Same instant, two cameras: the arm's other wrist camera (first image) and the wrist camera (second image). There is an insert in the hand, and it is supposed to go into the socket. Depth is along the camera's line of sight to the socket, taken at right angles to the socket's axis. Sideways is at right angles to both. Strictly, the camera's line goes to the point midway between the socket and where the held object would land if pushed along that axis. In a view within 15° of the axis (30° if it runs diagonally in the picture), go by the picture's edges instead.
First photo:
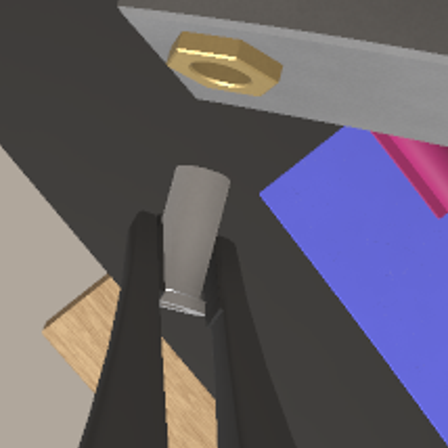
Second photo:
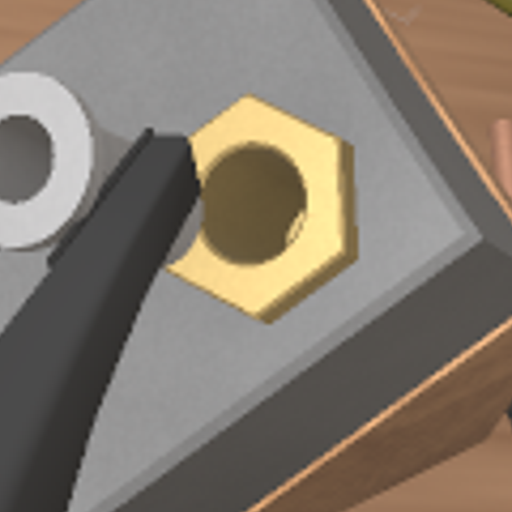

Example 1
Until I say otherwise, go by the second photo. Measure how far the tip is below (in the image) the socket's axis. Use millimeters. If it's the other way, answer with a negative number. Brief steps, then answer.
Tip at [152, 213], socket at [249, 203]
Gap along the axis ≈ 19.9 mm
Pushed straight in, it lands at [241, 254]
Its miss has a component of 49.3 px toward the bottom of the picture
Scale that way ≈ 10.31 px/mm
Offset = 49.3 / 10.31 = 4.8 mm
Answer: +4.8
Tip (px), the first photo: [203, 174]
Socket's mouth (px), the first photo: [220, 74]
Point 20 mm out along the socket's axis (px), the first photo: [192, 177]
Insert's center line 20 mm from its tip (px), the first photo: [173, 284]
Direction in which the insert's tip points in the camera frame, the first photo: [0.27, -0.96, 0.11]
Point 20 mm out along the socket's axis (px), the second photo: [160, 156]
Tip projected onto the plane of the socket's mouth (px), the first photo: [232, 70]
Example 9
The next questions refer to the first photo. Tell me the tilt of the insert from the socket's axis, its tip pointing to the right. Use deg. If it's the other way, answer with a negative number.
-1
